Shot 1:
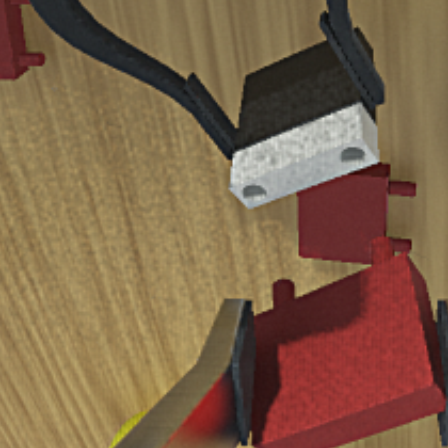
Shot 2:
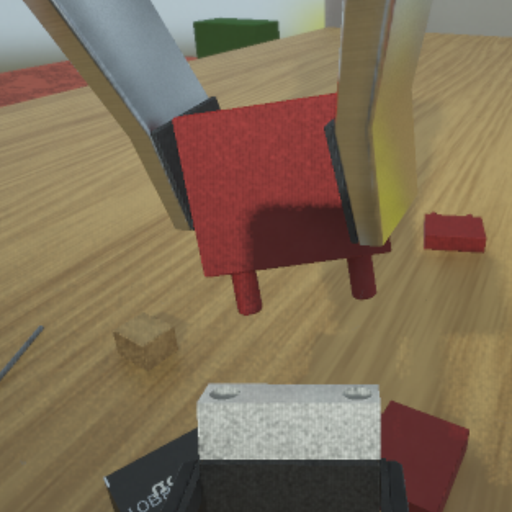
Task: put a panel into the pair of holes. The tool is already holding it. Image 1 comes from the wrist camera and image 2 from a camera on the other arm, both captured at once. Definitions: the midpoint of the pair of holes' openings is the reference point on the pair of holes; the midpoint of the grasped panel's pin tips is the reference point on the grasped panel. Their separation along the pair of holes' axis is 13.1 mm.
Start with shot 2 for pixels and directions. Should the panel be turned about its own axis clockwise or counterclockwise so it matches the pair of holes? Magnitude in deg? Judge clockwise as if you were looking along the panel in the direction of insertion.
Counterclockwise, 1 degree

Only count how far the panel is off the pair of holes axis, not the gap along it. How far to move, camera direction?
17.5 mm toward the camera.

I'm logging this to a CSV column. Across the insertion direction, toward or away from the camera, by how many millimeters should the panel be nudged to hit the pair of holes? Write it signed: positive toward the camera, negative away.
17.5

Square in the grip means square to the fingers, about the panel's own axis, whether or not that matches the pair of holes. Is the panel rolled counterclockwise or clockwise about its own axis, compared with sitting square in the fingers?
Counterclockwise

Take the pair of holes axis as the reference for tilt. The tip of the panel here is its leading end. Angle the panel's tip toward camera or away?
toward

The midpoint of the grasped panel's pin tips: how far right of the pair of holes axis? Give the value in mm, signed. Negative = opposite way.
+3.7

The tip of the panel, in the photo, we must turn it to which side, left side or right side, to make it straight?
left
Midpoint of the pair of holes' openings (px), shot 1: (301, 175)
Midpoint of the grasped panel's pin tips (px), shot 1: (330, 264)
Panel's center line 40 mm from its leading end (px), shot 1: (348, 410)
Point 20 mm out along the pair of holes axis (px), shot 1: (298, 244)
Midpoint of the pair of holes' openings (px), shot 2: (291, 393)
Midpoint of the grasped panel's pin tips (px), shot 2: (307, 304)
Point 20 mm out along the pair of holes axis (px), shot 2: (289, 294)
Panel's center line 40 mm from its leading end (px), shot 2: (277, 124)
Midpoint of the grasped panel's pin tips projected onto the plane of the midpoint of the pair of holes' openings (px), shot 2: (308, 359)
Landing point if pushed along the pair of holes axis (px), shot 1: (331, 221)
